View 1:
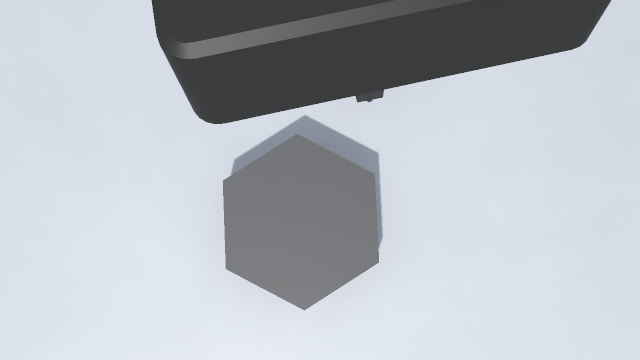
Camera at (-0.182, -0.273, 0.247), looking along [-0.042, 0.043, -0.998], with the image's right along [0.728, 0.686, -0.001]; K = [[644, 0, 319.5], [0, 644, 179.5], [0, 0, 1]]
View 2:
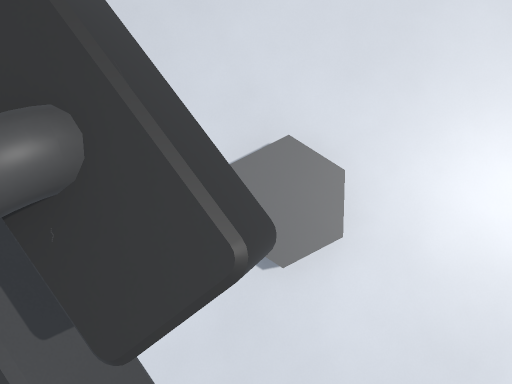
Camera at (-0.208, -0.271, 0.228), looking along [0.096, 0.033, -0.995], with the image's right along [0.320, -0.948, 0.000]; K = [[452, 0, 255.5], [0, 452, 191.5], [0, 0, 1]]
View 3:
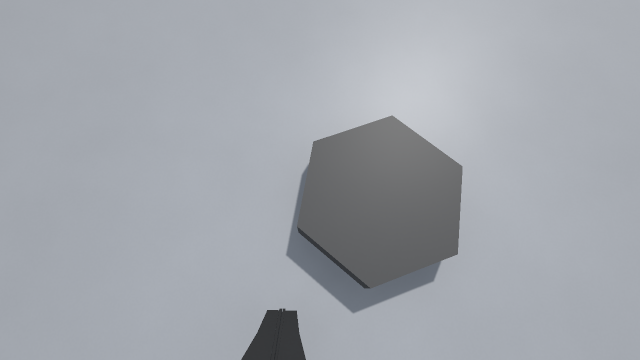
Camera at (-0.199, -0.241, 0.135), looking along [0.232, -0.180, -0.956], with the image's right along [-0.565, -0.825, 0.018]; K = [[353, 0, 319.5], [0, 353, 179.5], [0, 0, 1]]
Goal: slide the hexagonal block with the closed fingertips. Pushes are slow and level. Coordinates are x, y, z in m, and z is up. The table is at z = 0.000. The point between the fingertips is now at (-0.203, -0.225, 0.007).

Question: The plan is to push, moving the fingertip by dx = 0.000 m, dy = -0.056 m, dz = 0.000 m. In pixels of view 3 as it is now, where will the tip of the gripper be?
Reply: (412, 233)

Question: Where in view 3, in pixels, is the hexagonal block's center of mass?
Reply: (378, 200)

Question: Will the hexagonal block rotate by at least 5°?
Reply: Yes

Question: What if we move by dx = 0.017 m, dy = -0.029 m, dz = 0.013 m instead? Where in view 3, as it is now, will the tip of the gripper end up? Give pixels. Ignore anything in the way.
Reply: (327, 231)

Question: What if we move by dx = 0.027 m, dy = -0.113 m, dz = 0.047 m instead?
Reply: (552, 16)

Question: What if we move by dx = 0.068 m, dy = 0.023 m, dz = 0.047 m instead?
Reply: (31, 155)
